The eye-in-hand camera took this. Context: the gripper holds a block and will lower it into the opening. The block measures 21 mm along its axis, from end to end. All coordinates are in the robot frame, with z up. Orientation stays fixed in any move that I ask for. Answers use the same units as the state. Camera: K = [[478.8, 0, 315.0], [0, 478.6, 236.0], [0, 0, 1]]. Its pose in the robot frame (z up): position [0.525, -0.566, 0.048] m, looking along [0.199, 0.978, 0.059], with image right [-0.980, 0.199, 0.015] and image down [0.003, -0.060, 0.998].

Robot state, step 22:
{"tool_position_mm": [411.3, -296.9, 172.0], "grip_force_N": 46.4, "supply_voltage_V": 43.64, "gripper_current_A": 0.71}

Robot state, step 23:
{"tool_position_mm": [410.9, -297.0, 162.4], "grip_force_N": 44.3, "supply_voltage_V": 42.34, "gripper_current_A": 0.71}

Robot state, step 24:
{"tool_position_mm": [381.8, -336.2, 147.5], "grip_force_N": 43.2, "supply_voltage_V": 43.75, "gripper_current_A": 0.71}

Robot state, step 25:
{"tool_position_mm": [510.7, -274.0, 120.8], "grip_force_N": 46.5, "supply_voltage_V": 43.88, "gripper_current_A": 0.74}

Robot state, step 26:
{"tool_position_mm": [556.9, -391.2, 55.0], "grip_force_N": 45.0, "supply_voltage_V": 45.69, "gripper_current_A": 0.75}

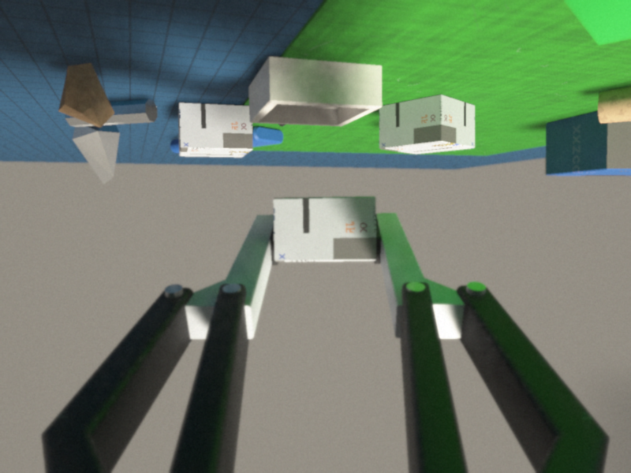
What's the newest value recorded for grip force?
45.0 N
